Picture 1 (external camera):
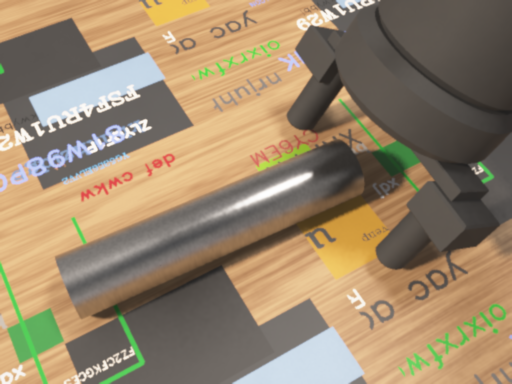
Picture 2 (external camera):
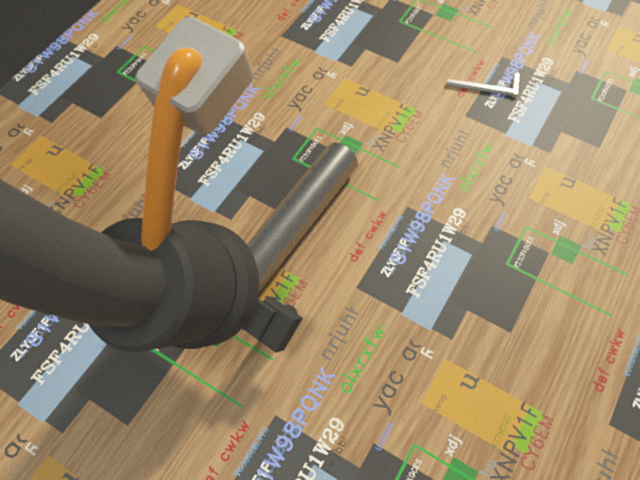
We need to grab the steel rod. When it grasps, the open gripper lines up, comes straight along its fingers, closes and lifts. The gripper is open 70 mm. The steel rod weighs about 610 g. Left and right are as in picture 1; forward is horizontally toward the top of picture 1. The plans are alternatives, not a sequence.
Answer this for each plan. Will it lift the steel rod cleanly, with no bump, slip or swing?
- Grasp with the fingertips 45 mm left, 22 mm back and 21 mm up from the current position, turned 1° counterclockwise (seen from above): No
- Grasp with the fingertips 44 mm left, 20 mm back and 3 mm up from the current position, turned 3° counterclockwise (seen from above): Yes
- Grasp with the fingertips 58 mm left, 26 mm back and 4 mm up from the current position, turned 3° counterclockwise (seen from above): Yes
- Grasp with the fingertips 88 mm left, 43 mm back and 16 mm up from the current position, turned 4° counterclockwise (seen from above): No
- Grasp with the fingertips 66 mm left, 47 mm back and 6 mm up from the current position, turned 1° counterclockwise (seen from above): Yes
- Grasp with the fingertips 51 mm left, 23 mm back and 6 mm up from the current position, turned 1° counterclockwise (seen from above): Yes
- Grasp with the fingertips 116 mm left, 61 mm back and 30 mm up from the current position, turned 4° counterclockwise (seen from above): No
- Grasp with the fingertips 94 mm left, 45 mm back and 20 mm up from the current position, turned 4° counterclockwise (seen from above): No
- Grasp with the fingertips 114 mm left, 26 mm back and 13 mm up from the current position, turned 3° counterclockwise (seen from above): No
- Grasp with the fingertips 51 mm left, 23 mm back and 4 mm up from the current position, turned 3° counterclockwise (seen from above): Yes
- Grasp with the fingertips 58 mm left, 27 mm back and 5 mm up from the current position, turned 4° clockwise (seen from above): Yes
